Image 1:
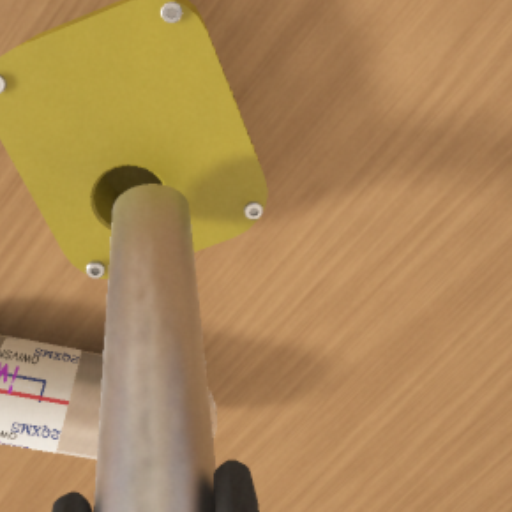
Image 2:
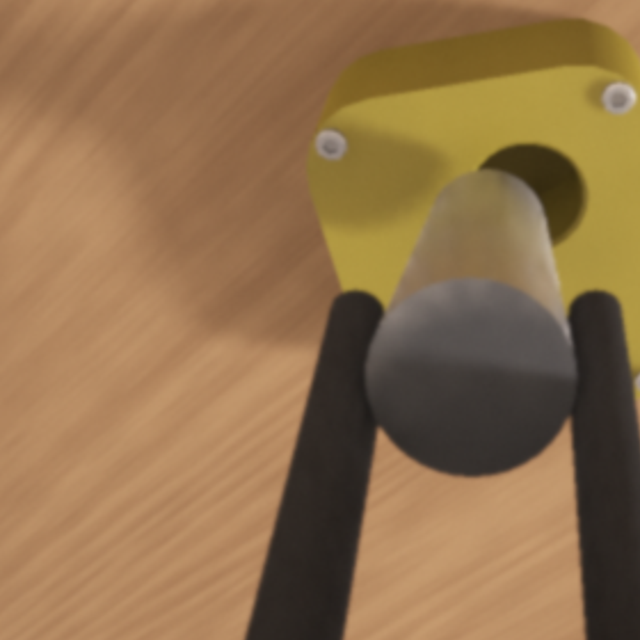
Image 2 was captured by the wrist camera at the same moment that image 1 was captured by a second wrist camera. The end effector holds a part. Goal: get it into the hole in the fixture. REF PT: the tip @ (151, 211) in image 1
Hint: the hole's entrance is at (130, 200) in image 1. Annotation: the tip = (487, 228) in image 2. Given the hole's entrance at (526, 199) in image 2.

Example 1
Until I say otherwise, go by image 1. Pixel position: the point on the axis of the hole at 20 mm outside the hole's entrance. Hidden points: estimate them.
(120, 248)

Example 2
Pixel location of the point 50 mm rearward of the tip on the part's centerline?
(156, 483)

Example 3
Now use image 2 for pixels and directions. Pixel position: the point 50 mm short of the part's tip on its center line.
(477, 322)

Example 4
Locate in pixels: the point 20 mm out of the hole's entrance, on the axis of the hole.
(527, 269)

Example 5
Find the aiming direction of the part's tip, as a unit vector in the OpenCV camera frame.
[-0.01, -0.33, 0.94]

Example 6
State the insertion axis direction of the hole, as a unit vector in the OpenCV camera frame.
[0.00, -0.62, 0.78]

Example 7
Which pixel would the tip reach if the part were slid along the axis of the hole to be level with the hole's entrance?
(488, 201)

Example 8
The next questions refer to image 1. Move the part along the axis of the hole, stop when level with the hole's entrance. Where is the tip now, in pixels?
(153, 193)

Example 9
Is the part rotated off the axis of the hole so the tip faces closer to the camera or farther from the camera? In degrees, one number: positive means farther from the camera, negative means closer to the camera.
-18

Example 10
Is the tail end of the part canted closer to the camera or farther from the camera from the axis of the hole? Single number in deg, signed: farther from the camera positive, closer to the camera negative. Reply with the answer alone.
18

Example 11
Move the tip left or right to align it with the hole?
left

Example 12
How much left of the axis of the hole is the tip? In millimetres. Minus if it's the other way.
-5.2

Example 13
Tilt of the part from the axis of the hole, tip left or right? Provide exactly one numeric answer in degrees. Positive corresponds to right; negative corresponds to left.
-7

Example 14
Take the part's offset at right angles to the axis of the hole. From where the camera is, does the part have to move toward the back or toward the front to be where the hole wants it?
back

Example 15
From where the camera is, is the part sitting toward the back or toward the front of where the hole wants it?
front

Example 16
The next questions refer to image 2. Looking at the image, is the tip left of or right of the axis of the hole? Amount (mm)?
left, 5.8 mm

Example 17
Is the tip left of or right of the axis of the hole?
left
